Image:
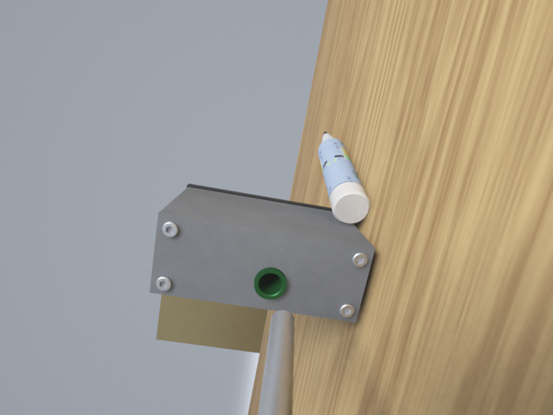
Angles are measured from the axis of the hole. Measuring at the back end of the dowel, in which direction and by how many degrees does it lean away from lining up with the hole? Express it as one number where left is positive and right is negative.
+6°
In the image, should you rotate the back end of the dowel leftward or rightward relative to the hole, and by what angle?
Rightward, 6°
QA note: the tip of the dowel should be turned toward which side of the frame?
Left
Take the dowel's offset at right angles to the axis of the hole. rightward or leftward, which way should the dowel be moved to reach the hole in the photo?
leftward
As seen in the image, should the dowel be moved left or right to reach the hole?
Left
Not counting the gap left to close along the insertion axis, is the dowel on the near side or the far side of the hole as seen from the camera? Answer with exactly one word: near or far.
near
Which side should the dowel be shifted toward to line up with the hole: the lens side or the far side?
the far side
